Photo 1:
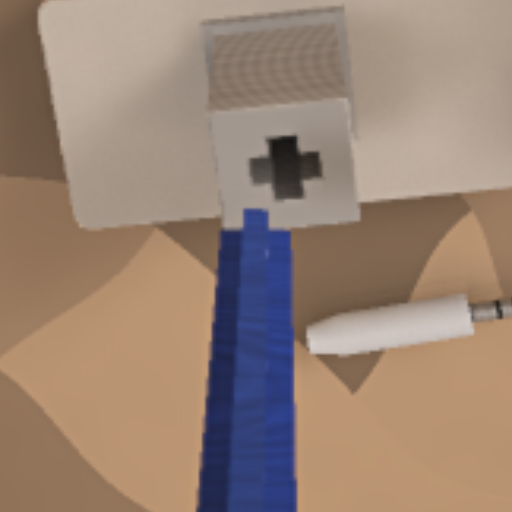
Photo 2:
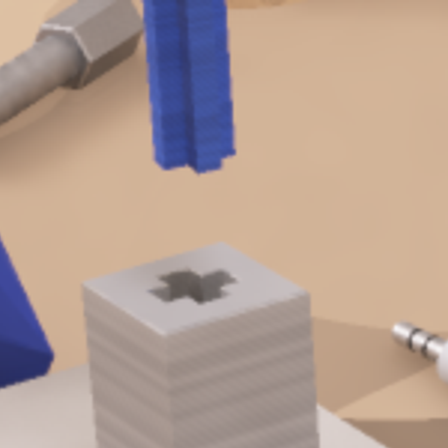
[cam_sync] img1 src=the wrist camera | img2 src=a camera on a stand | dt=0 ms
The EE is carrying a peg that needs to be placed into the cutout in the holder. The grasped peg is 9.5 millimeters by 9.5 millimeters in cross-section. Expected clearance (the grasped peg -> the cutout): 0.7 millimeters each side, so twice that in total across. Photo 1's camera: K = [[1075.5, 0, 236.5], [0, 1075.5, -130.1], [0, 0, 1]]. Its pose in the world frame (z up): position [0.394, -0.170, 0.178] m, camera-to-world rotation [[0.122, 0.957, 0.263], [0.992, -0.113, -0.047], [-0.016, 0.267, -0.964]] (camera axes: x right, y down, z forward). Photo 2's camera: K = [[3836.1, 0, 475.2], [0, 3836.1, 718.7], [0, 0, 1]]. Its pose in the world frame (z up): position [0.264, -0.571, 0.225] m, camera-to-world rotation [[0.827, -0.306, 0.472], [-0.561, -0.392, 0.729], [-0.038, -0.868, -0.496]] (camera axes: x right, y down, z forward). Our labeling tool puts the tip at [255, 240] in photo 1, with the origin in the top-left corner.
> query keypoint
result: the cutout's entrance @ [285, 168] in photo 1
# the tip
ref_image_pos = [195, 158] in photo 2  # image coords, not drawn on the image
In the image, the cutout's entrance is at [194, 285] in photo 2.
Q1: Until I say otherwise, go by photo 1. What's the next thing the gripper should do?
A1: Twist the peg 7° anticlockwise, as seen from its tail end. Shift the peg 4.5 mm to the right and 0.5 mm further from the camera. Then guide it straight in.
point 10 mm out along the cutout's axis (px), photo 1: [287, 206]
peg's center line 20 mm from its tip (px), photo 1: [252, 342]
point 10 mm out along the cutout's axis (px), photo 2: [188, 211]
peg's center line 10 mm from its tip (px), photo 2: [189, 82]
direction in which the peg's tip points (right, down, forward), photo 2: [0.03, 0.86, 0.51]
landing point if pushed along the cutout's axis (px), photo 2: [206, 298]
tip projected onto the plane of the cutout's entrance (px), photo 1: [255, 166]
